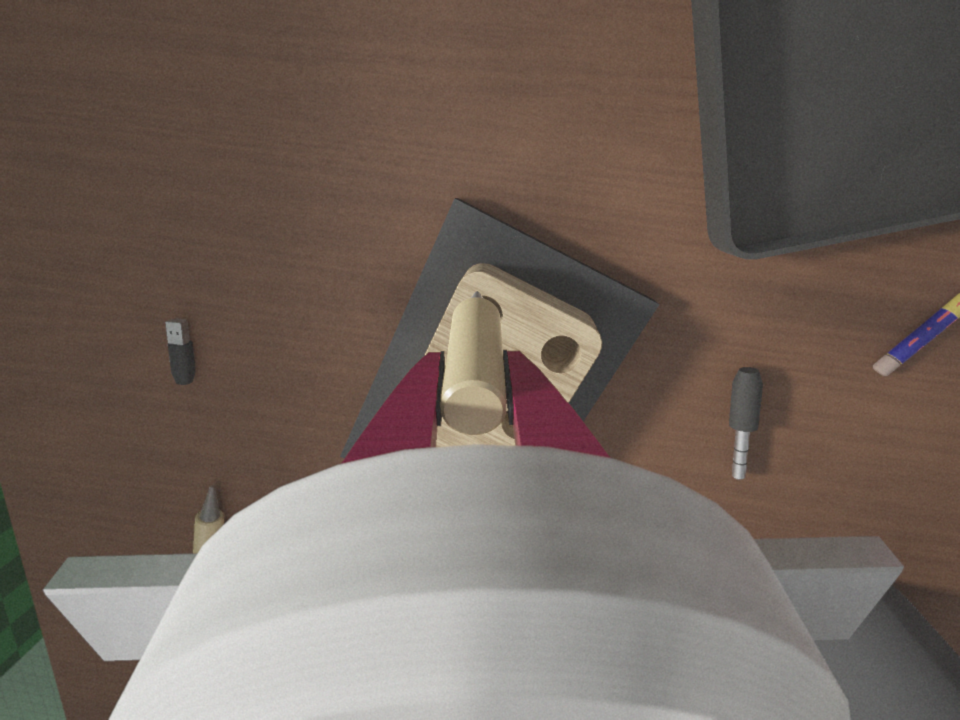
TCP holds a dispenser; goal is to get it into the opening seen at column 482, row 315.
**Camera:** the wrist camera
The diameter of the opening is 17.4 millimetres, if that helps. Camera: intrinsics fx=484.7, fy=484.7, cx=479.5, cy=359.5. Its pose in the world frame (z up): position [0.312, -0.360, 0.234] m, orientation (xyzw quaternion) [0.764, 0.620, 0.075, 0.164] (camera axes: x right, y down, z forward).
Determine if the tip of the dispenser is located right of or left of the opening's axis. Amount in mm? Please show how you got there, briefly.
Tip at x=477, y=293, opening at x=482, y=315
Gap along the axis ≈ 27.5 mm
Pushed straight in, it lands at x=483, y=279
Its miss has a component of 0.9 px right
Scale that way ≈ 2.36 px/mm
Offset = 0.9 / 2.36 = 0.4 mm
Answer: 0.4 mm right

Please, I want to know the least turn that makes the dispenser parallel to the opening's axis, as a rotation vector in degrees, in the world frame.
[3, -10, 0]

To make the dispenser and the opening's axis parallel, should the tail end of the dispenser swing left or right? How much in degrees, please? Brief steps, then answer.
Tip at x=477, y=293
50 mm back along its center line: x=474, y=361
If it were straight, that would be at x=459, y=334
The difference has a component of 14.8 px right
At about 3.69 px/mm, that's 14.8 / 3.69 = 4.0 mm
Its tail end leans asin(4.0 / 50) = 5° that way, so its tip points left
Answer: 5 degrees left

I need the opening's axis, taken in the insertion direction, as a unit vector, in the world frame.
[0.00, 0.00, -1.00]

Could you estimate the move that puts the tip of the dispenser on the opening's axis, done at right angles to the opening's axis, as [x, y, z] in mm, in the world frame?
[14.9, -3.8, 0.0]

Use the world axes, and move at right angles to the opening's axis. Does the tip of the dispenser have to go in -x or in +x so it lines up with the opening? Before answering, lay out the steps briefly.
Move right ≈ -0.4 mm, along [0.22, 0.98, 0.00]
Move down in the image ≈ 15.4 mm, along [0.98, -0.22, 0.00]
x: -0.4 × 0.22 + 15.4 × 0.98 = 15.0 mm
Answer: +x

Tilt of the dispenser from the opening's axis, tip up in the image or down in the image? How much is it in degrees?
9 degrees up

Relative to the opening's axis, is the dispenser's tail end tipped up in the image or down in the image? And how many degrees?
9 degrees down

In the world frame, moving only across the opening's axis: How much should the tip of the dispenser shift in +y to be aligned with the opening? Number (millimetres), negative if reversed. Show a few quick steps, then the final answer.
Move right ≈ -0.4 mm, along [0.22, 0.98, 0.00]
Move down in the image ≈ 15.4 mm, along [0.98, -0.22, 0.00]
y: -0.4 × 0.98 + 15.4 × -0.22 = -3.8 mm
Answer: -3.8

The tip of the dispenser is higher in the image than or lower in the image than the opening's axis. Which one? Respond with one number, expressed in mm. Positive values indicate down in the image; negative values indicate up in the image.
-15.4

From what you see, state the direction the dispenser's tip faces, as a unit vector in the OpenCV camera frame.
[0.01, -0.49, 0.87]
